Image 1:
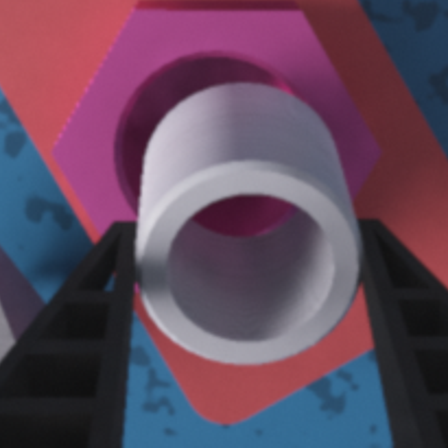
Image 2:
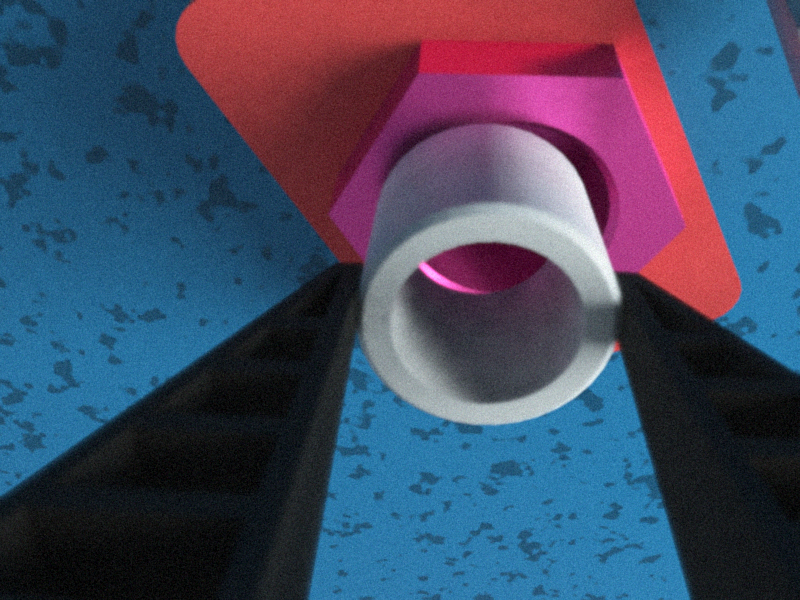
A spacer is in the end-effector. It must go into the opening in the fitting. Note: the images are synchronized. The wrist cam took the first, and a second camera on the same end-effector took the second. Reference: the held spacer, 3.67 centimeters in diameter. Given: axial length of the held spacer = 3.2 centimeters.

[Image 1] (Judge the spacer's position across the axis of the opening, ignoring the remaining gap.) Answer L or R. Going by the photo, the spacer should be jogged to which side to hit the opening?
L
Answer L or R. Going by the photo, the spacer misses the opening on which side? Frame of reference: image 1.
R
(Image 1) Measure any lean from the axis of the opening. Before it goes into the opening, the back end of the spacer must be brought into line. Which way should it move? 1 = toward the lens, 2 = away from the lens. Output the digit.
1
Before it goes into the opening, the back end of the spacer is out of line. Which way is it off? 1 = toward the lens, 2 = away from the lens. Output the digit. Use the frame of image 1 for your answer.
2
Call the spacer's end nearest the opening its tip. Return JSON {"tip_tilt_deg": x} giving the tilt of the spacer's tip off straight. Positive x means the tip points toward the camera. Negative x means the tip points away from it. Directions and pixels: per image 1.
{"tip_tilt_deg": 10}
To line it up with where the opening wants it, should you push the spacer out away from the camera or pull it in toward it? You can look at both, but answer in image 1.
Pull in
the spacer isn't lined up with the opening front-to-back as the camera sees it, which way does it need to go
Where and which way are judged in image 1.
forward, toward the camera
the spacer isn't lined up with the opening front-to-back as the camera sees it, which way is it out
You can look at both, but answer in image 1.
back, away from the camera
